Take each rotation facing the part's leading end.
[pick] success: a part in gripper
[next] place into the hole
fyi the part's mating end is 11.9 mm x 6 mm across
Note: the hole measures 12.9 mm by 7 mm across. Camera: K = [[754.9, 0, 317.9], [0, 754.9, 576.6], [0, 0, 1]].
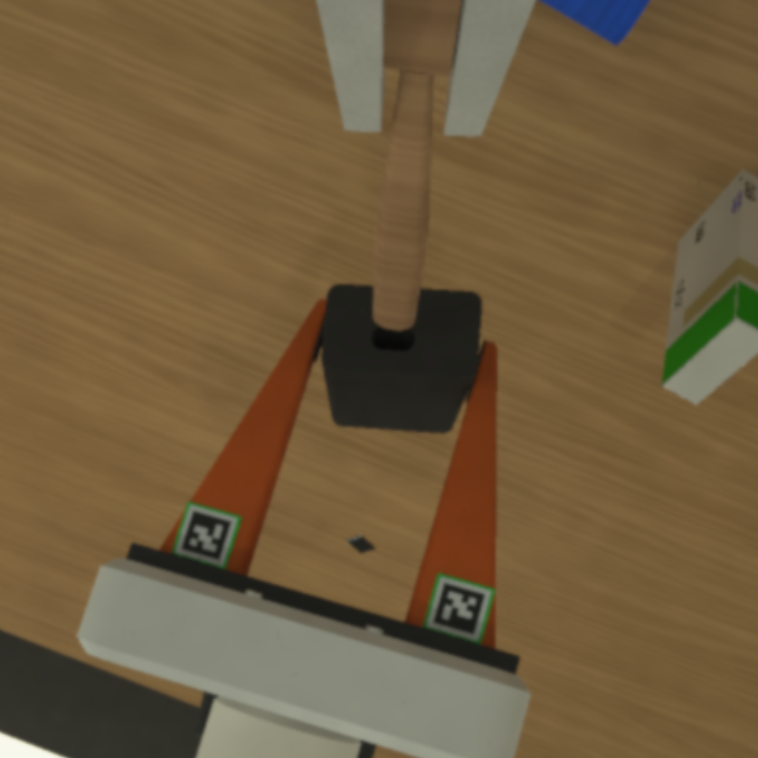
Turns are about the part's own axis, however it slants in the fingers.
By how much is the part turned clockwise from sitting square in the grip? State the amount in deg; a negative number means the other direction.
-6.4
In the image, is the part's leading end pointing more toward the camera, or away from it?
Away
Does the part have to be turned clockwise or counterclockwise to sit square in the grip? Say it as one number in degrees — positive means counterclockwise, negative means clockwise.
-6.4
